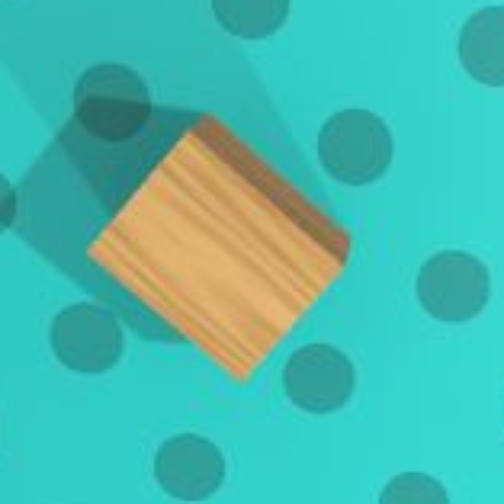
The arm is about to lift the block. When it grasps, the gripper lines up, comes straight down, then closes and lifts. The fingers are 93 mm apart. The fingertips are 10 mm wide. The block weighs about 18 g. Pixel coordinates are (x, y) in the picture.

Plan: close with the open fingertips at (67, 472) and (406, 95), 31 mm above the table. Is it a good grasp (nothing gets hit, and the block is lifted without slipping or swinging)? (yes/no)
no
